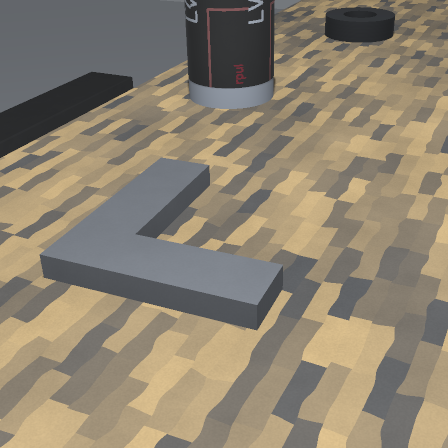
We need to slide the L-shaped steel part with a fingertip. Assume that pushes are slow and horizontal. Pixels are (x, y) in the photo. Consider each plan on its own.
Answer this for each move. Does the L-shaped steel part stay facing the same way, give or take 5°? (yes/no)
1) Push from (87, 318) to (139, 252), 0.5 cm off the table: yes
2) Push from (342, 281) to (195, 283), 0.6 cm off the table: no
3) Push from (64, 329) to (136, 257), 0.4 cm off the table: yes
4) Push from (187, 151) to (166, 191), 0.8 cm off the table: yes
